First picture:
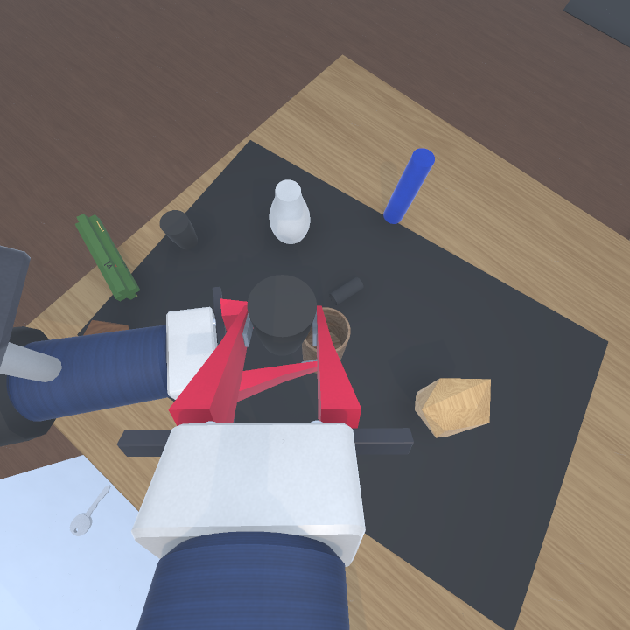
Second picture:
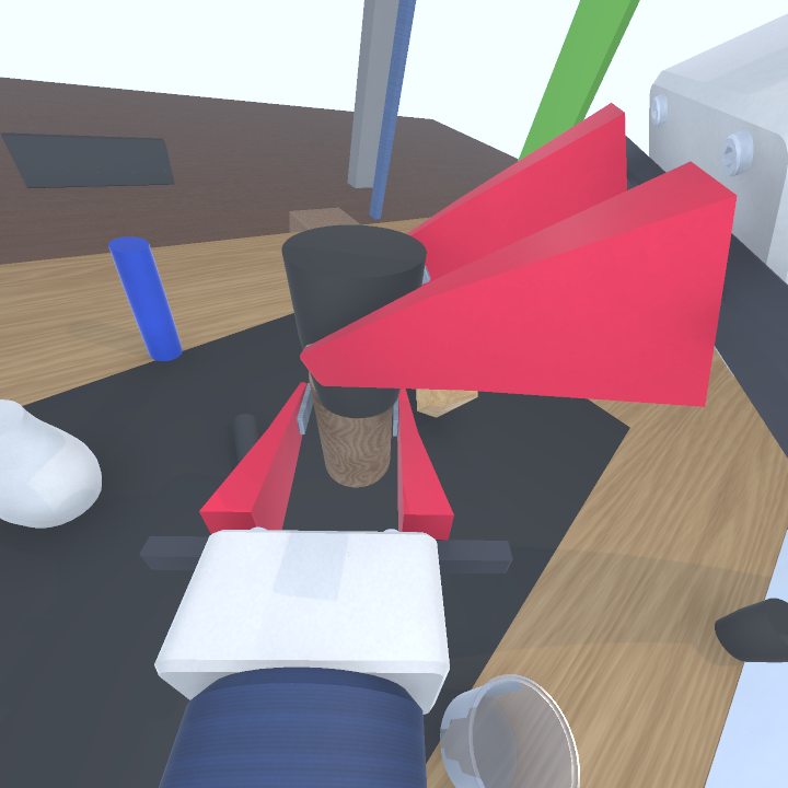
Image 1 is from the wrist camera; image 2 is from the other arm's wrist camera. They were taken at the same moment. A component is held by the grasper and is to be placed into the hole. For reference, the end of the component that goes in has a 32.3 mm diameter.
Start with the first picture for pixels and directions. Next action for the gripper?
Tilt the component's back end 5° left, pivoting on its leading end. Move the component 2.95 cm right and 1.13 cm farther from the camera. Then guide it straight in.
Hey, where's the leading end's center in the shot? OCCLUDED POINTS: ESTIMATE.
x=282, y=335
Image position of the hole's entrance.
x=325, y=329
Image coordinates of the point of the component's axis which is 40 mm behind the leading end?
x=282, y=308
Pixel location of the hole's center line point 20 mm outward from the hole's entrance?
x=327, y=318
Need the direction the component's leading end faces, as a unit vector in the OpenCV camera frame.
[-0.10, 0.41, 0.91]
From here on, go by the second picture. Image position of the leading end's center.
x=358, y=388
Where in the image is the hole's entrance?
x=351, y=371
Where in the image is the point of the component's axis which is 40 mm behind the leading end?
x=356, y=268
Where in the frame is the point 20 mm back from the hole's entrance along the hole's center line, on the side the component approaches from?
x=348, y=333
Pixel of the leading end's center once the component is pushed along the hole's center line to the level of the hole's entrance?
x=360, y=429
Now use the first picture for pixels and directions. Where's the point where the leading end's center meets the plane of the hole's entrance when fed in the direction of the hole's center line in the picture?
x=285, y=345
